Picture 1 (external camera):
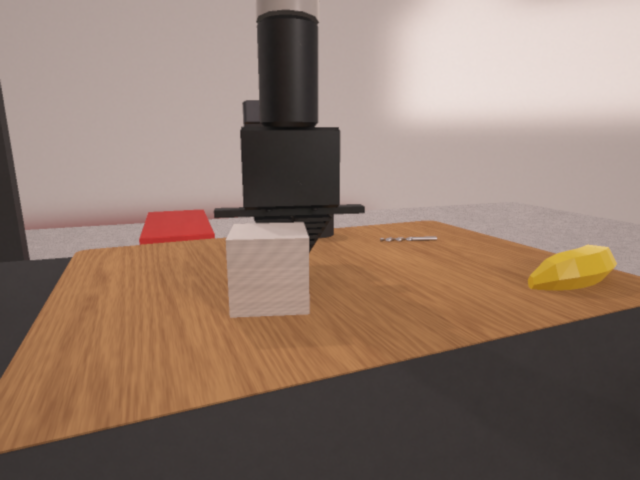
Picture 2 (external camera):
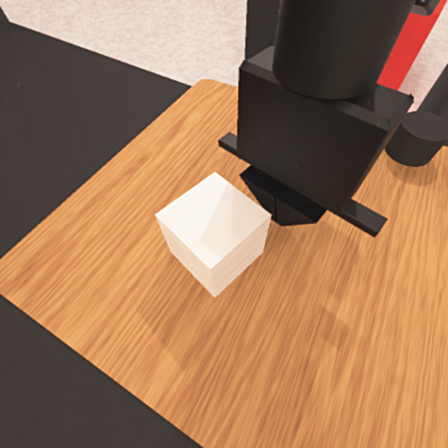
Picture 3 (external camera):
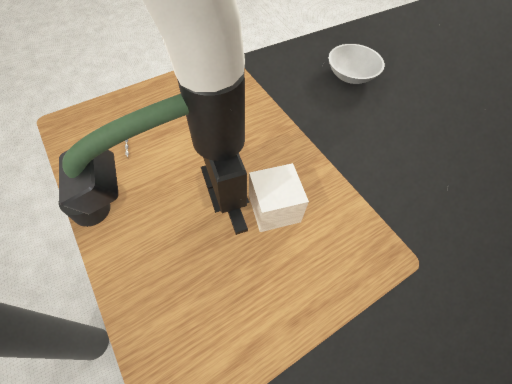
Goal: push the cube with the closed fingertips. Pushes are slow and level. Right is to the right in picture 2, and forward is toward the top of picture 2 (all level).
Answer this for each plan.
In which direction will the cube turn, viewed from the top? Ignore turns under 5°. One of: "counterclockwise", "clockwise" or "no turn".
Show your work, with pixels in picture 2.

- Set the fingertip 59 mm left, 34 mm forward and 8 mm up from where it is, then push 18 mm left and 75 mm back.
Center of mass: (214, 235)
Path: (204, 179) to (171, 264)
Looking along the push, its line passes 24 mm right of the center of mass.
Pushing on the right turns it counterclockwise.
Answer: counterclockwise
